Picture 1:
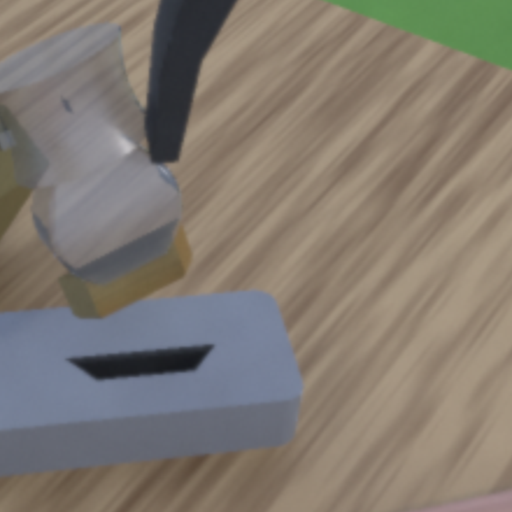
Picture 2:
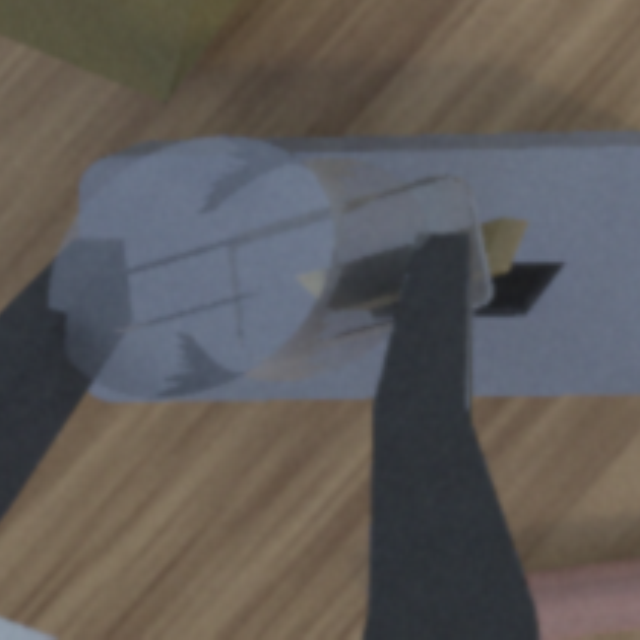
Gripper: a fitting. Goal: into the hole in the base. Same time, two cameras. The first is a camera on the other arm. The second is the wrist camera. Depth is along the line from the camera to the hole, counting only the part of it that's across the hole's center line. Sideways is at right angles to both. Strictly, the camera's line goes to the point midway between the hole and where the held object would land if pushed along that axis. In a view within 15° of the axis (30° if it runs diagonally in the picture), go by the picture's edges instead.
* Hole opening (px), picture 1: (143, 363)
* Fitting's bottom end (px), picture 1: (139, 293)
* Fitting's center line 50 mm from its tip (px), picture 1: (60, 87)
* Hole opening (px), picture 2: (449, 290)
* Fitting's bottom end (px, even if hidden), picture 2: (435, 270)
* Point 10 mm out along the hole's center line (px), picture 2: (441, 310)
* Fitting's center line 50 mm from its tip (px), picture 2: (226, 264)
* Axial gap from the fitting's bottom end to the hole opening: 0.0153 m
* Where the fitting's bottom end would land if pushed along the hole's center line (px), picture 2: (447, 243)
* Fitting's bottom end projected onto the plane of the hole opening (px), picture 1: (138, 341)

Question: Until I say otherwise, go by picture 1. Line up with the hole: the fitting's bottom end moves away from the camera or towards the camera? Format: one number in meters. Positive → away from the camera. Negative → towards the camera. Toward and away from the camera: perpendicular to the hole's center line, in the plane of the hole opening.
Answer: -0.0069

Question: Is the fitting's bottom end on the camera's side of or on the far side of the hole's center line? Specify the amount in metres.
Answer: Far side, 0.0069 m

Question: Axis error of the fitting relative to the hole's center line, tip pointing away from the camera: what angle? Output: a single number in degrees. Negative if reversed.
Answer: -13

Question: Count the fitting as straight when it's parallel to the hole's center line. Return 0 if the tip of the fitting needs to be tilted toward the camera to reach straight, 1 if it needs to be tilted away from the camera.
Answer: 1

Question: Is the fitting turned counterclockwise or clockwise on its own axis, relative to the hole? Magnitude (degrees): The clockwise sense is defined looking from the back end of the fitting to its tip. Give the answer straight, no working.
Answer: Counterclockwise, 15°

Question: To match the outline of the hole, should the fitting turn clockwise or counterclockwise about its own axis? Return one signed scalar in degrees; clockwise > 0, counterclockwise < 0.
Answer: 15

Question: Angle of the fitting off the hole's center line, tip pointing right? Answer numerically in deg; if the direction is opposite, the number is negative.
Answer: 20

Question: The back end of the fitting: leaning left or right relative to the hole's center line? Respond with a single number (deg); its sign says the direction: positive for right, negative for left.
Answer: -20
